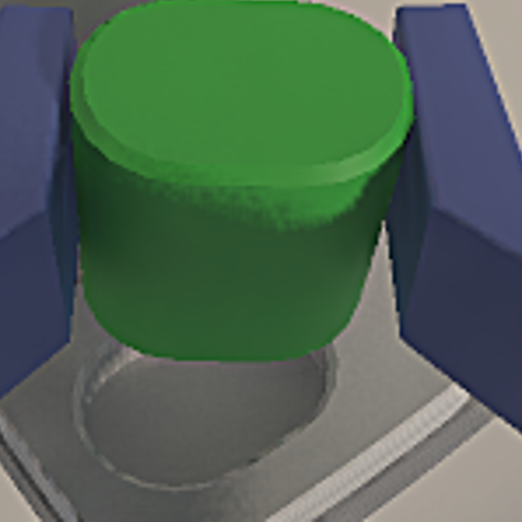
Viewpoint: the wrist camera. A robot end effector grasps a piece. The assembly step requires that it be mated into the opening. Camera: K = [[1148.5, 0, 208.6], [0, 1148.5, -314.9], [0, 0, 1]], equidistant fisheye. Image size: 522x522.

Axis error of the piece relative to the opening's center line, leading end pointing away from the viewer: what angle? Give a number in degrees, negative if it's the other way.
3.3
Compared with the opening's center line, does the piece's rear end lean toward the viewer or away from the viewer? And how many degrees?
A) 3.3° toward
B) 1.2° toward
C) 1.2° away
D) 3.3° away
A
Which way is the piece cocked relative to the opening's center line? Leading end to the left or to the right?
Left
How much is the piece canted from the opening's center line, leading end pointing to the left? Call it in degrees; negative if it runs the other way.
2.8
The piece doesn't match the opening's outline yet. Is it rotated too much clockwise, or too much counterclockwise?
It's rotated too much clockwise.
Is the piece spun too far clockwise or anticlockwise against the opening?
clockwise
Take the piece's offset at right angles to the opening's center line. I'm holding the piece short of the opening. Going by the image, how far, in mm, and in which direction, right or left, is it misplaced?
1.7 mm, right
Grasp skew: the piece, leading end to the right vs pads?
No
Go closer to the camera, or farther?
Closer.
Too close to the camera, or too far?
Too far.
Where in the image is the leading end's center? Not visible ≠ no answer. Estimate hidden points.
(221, 281)
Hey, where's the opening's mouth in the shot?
(206, 381)
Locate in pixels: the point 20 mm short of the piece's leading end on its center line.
(233, 178)
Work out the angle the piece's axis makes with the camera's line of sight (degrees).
29.8°
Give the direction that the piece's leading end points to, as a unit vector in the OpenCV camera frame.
[-0.05, 0.86, 0.51]
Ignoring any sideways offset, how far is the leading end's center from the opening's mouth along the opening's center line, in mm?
21.5 mm
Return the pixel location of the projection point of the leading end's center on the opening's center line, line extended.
(205, 290)
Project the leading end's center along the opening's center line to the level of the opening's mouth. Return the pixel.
(220, 373)
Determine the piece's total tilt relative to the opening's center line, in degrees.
4.3°
